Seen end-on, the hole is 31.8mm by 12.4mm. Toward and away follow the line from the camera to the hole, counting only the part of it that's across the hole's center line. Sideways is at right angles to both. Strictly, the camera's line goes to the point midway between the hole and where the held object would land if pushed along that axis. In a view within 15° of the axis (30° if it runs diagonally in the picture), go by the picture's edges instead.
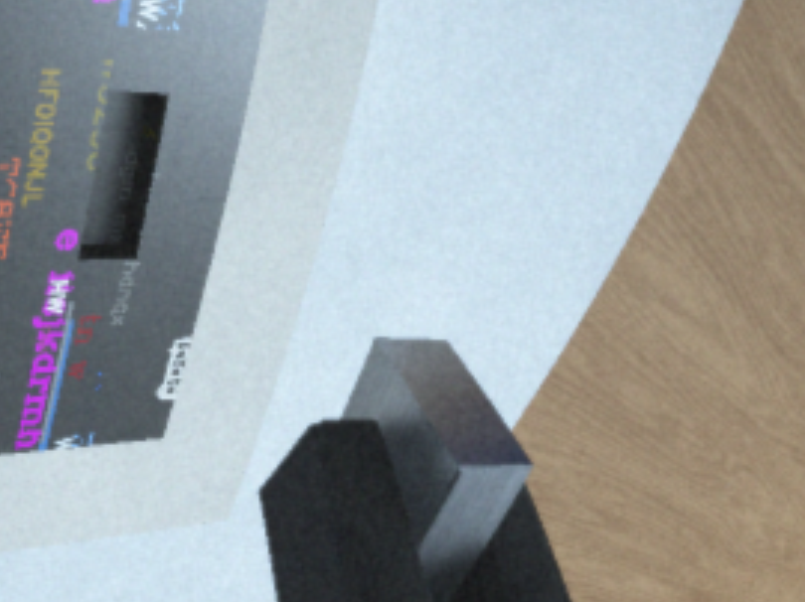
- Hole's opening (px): (123,178)
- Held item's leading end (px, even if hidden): (367,431)
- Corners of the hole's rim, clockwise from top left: (107,90), (169,93), (136,258), (77,260)
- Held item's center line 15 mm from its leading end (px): (414,514)
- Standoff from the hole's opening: 69.0 mm
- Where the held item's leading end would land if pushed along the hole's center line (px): (131,207)
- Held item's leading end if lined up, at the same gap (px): (366,396)

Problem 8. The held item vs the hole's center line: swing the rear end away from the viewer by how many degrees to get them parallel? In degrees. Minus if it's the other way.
4.5

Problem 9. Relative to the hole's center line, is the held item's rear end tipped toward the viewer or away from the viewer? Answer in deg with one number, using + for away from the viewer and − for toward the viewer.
-4.5

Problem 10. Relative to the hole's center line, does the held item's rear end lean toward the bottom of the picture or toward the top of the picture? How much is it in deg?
11.1° down

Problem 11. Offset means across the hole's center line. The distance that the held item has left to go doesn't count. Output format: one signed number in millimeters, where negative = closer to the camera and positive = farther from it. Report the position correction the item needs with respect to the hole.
-5.4

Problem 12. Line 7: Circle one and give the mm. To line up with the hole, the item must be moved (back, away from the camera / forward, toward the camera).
Forward, toward the camera, 5.4 mm

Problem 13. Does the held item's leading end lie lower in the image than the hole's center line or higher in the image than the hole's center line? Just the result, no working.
Lower

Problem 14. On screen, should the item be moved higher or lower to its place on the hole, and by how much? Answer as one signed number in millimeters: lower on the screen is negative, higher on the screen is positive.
+3.1 mm
